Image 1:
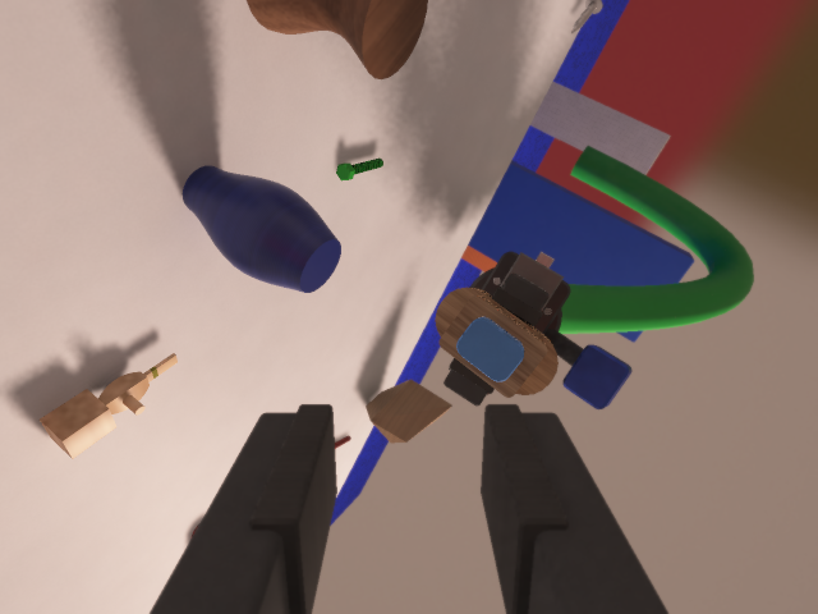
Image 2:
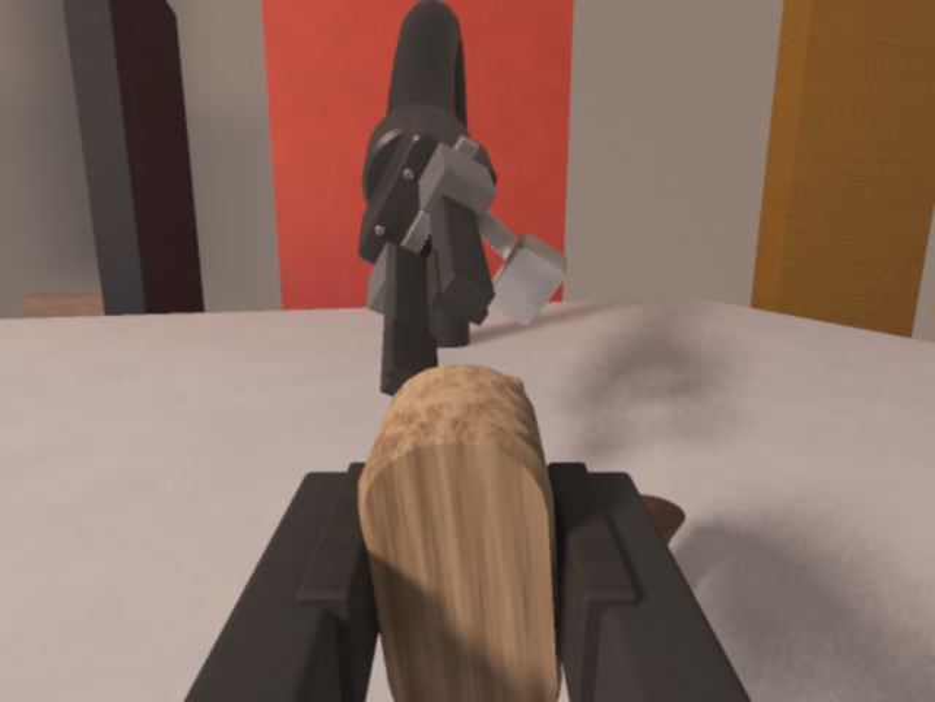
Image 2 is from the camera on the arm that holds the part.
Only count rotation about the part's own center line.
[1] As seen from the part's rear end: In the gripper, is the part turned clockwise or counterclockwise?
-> counterclockwise
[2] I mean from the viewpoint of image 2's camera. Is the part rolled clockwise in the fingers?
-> no
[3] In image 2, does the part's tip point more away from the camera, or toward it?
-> away
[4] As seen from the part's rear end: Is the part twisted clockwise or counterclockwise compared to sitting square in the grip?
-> counterclockwise
